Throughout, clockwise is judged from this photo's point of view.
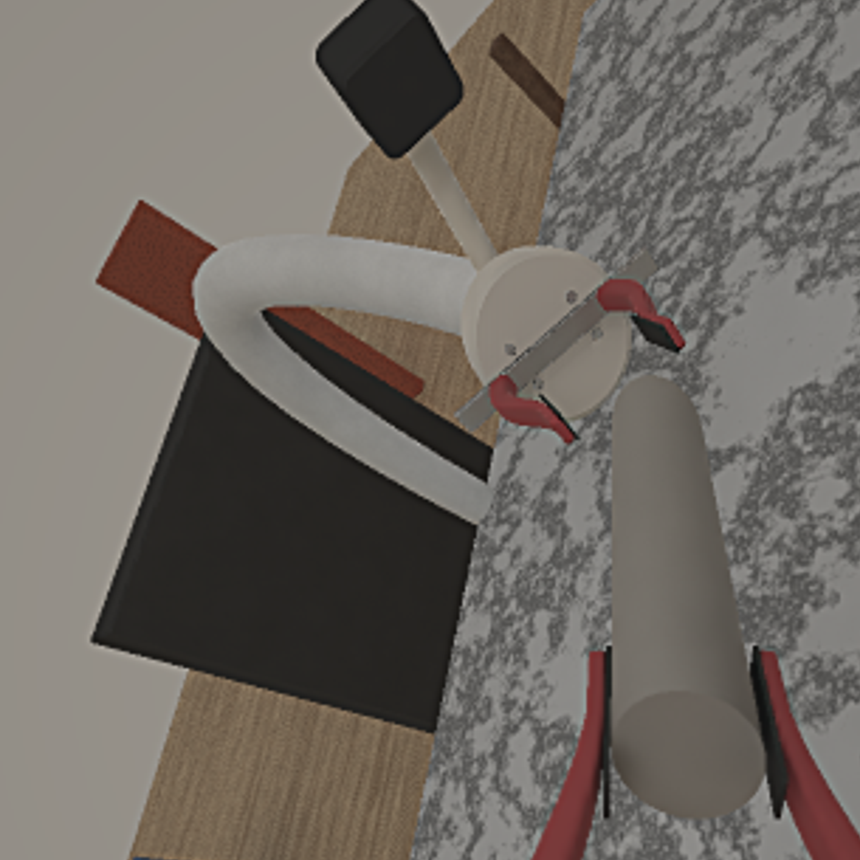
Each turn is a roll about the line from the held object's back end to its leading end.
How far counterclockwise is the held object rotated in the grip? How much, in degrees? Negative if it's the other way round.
+20
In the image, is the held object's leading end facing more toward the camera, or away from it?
Away
